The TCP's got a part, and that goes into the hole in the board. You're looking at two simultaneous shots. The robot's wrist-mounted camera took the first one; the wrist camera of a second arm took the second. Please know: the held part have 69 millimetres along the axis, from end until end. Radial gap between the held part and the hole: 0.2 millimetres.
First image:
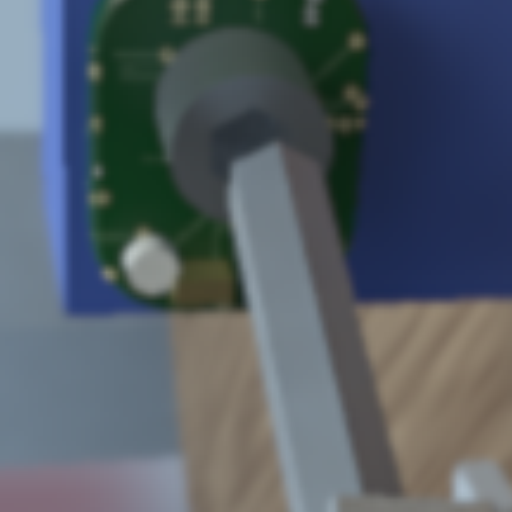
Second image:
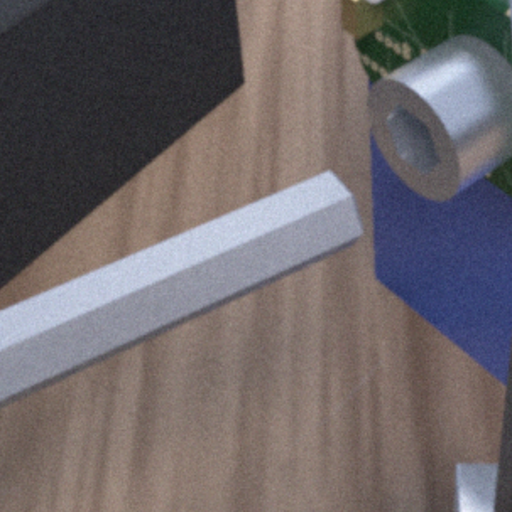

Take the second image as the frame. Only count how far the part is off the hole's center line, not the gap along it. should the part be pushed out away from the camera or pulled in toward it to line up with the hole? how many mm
pushed out away from the camera, 2.1 mm

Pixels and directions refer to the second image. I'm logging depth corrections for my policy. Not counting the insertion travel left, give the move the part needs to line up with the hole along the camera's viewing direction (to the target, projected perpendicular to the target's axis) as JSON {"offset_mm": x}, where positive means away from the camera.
{"offset_mm": 2.1}

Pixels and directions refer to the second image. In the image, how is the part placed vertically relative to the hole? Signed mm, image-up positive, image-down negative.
-2.3 mm

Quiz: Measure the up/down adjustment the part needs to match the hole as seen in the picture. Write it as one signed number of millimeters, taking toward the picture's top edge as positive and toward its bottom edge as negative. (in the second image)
+2.3 mm

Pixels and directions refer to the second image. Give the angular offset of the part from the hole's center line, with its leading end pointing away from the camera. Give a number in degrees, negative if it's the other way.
-4.4

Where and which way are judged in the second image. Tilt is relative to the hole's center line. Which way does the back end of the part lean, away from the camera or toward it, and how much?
Away from the camera, 4.4 degrees.

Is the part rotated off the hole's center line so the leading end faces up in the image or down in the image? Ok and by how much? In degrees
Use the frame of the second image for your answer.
Down, 8.1°

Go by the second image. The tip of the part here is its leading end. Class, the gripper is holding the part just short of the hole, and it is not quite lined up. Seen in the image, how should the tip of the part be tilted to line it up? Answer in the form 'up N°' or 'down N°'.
up 8.1°
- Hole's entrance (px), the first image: [251, 151]
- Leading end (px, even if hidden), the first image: [272, 180]
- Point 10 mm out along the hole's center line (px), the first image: [268, 195]
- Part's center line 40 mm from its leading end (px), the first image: [340, 472]
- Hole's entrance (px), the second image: [412, 140]
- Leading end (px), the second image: [345, 206]
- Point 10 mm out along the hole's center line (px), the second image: [348, 181]
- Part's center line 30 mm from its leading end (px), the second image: [91, 319]
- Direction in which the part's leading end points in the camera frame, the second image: [0.80, -0.34, 0.49]
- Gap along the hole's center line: 13.1 mm
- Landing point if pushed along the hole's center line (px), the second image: [430, 152]
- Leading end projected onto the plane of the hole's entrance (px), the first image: [250, 122]
